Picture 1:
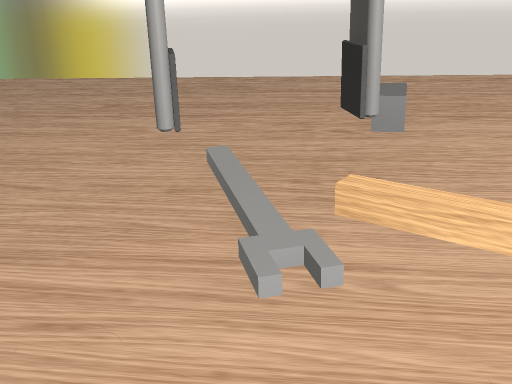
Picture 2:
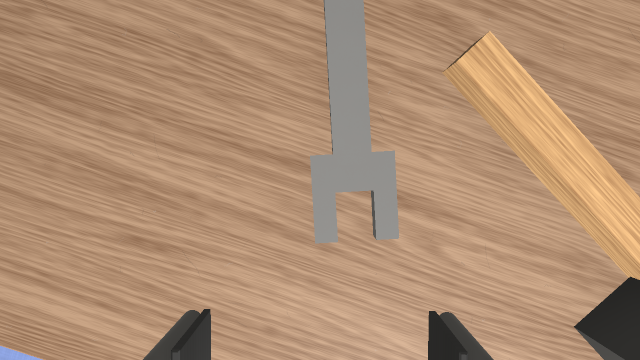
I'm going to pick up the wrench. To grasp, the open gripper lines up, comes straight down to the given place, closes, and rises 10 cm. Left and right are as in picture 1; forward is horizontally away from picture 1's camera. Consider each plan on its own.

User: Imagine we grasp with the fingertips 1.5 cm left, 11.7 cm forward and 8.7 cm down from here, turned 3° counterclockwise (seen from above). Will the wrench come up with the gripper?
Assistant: Yes

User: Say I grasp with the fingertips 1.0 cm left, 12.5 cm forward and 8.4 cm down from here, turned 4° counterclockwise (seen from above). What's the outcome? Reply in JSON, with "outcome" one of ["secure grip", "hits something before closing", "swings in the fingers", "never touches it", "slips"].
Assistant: {"outcome": "secure grip"}

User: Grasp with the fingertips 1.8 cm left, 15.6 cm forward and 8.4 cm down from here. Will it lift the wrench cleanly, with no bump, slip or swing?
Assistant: Yes.

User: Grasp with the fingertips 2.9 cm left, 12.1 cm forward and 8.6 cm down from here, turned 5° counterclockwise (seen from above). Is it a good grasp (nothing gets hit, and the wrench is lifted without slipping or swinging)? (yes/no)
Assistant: yes

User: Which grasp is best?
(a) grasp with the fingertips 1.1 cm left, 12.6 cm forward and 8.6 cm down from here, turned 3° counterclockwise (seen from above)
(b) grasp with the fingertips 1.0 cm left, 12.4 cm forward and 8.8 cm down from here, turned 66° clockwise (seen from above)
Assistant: (a)

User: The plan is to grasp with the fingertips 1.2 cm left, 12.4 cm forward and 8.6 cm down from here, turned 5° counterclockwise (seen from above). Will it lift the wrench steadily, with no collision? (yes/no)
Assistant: yes
